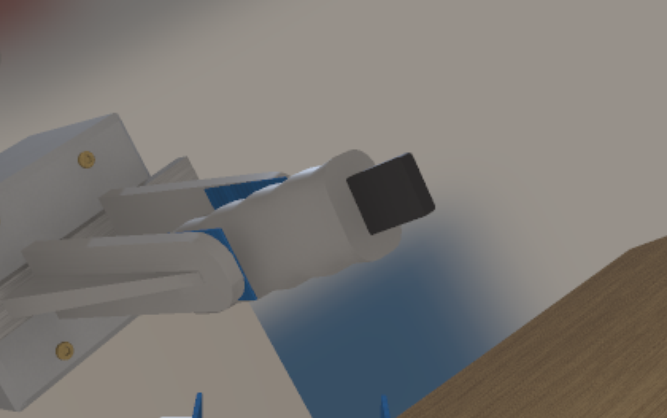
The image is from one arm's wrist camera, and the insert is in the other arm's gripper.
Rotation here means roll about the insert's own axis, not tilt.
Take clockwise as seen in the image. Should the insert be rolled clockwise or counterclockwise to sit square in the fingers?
Counterclockwise

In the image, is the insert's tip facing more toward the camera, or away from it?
Toward

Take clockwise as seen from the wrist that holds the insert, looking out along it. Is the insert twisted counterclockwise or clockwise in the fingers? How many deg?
Counterclockwise, 11.5 degrees
